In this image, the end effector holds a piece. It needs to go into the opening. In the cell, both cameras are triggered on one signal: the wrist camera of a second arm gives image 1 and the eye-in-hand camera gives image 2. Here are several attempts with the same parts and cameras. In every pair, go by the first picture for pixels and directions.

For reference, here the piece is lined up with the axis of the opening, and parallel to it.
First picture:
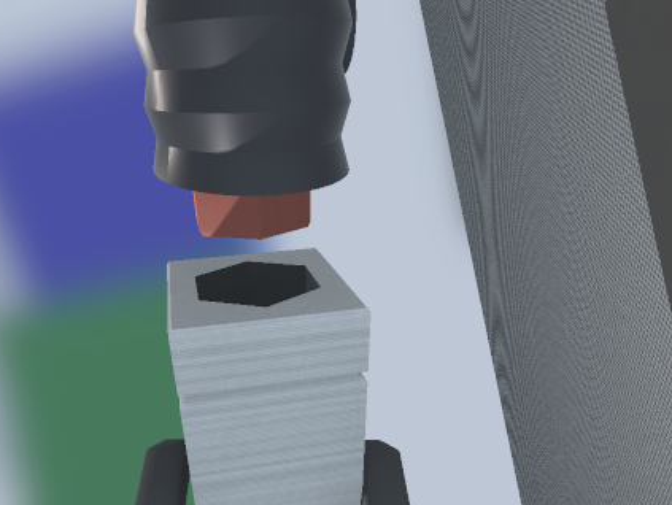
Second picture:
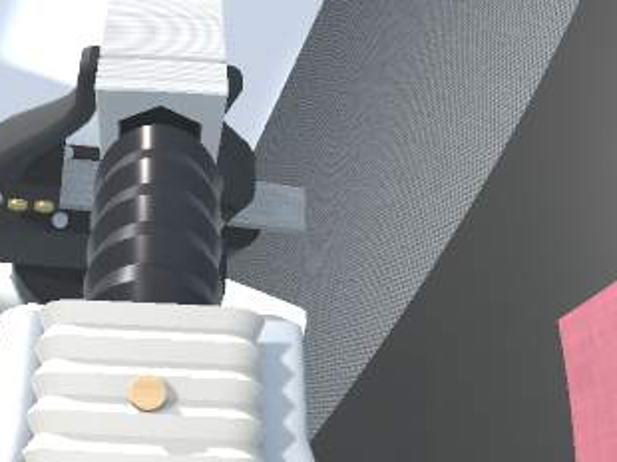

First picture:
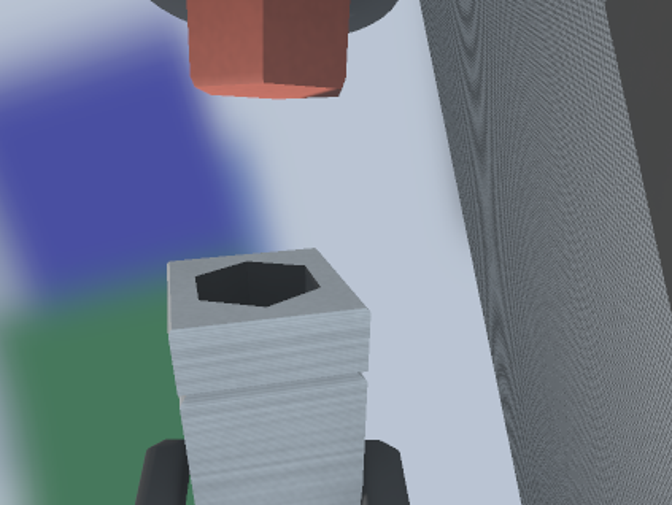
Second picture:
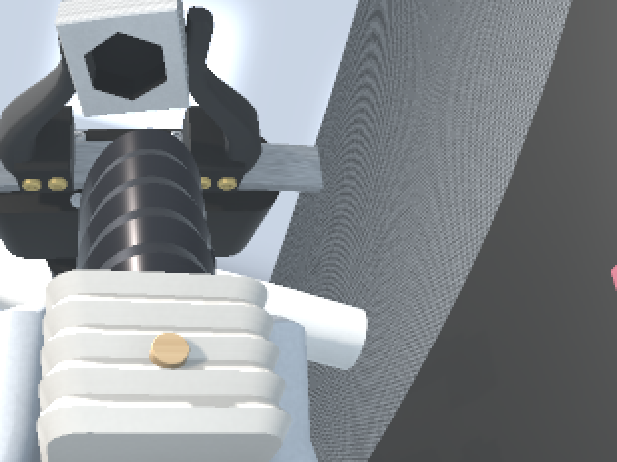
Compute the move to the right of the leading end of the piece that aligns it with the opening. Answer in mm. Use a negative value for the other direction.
-2.7
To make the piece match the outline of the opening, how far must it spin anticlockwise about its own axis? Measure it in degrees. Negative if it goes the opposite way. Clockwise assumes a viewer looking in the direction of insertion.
15
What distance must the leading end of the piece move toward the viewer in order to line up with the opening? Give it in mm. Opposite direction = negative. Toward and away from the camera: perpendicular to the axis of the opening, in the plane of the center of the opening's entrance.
-10.8
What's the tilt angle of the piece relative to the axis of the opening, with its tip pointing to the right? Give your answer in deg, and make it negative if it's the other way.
-3
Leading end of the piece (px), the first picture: [271, 92]
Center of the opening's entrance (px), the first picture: [255, 281]
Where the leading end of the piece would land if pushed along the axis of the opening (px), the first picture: [280, 315]
